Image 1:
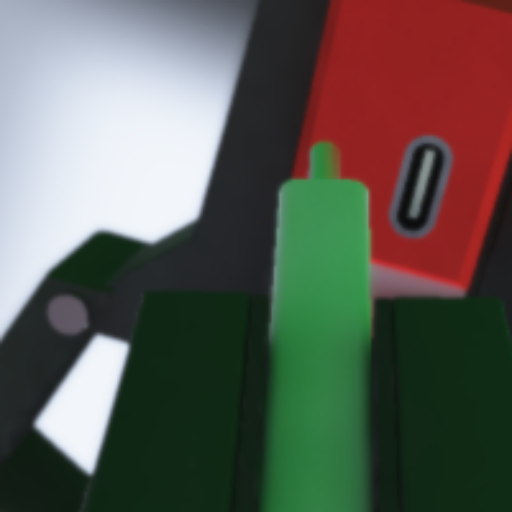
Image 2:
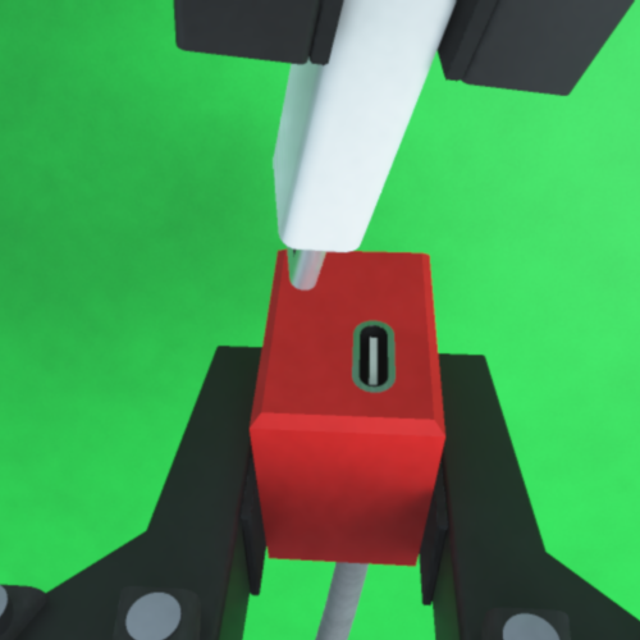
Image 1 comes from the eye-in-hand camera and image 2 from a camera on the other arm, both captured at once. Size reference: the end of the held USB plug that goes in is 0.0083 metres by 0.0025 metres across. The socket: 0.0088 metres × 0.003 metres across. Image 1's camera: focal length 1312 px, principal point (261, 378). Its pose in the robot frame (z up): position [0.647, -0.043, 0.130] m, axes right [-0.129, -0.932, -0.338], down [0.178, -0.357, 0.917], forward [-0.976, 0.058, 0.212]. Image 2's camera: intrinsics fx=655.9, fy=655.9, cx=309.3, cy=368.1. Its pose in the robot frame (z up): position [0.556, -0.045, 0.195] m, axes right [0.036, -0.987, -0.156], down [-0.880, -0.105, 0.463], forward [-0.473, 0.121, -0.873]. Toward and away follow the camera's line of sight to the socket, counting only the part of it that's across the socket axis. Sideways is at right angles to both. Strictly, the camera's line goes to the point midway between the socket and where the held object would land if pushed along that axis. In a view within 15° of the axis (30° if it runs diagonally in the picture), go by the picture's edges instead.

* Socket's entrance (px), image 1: (420, 187)
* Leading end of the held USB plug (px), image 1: (324, 182)
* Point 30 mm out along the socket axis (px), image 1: (364, 337)
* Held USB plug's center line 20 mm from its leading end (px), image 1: (320, 339)
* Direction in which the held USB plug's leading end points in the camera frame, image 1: [0.05, -0.68, 0.73]
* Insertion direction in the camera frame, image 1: [0.24, -0.48, 0.84]
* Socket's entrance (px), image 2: (373, 355)
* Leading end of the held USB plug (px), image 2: (300, 256)
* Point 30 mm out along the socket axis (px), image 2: (396, 60)
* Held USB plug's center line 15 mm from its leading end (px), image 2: (335, 129)
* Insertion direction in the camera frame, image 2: [0.02, 0.67, 0.74]
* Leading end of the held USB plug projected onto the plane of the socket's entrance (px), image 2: (303, 335)
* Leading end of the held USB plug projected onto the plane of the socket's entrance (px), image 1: (347, 140)

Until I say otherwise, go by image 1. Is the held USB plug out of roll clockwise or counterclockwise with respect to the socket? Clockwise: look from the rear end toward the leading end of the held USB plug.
Counterclockwise

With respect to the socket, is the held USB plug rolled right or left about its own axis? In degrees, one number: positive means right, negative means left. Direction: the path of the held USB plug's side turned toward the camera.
-9.8

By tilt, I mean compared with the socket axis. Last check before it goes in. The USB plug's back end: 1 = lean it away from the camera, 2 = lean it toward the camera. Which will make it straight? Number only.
2

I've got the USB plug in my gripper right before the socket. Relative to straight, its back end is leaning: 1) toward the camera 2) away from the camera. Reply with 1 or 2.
2

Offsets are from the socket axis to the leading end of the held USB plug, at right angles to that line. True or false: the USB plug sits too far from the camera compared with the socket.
False

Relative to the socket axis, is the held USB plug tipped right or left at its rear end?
Right

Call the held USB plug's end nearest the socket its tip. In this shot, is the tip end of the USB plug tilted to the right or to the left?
It's tilted to the left.

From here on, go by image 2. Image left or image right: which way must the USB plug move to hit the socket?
Image right

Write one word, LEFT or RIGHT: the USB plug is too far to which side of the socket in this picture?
LEFT
